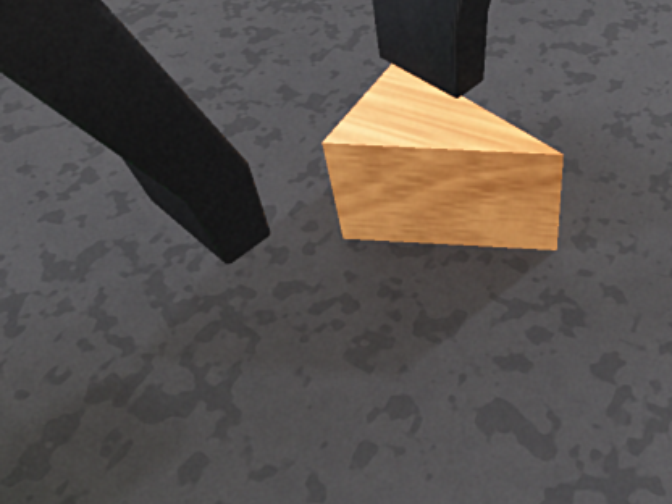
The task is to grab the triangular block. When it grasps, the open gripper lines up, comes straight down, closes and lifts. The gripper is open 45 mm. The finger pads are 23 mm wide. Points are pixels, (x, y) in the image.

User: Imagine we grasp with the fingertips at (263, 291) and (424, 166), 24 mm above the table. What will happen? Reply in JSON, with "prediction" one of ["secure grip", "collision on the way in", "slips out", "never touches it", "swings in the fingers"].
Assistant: {"prediction": "collision on the way in"}
